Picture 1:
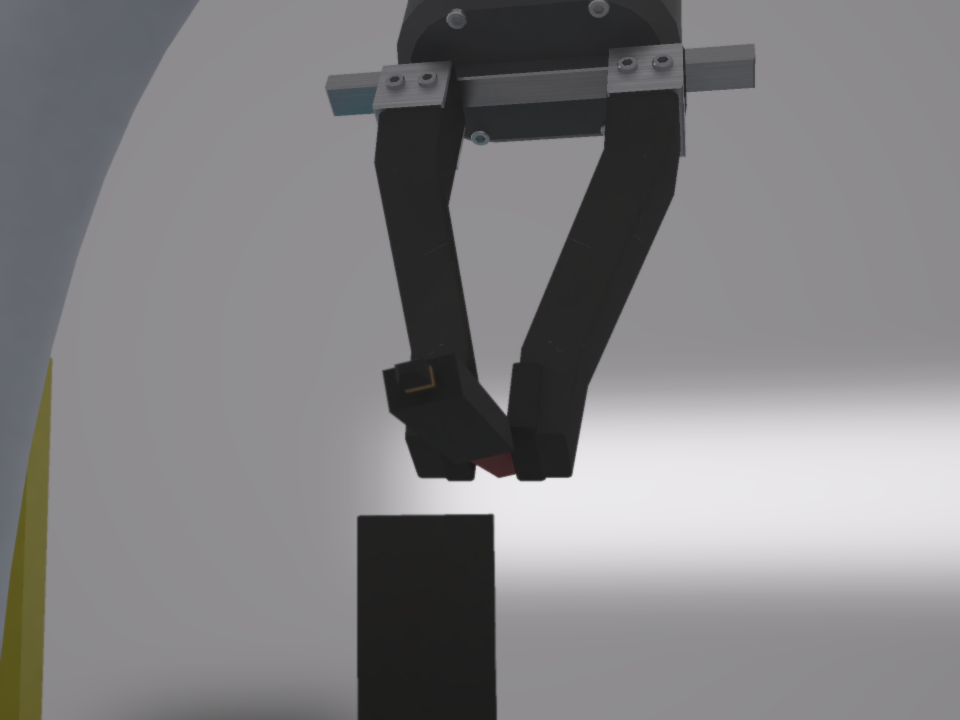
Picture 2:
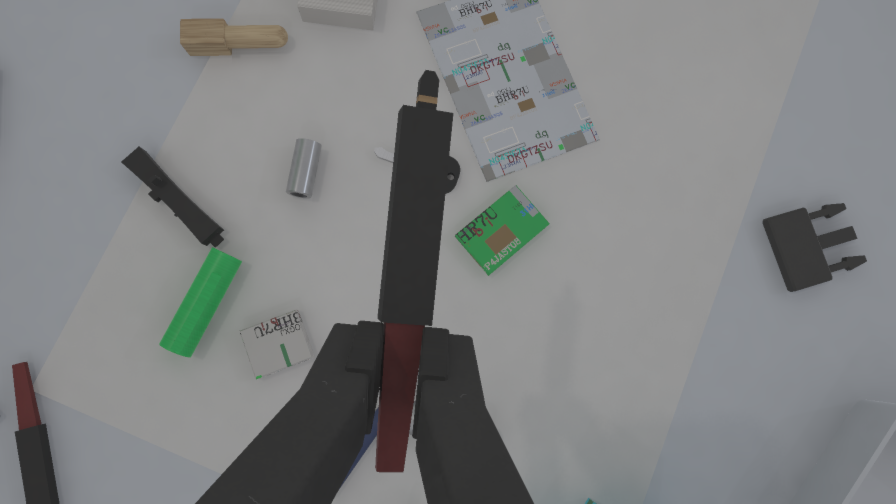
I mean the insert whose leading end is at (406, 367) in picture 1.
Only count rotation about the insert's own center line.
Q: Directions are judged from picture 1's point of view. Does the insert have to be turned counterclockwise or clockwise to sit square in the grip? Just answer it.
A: clockwise
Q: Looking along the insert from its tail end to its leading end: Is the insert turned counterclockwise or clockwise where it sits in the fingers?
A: clockwise
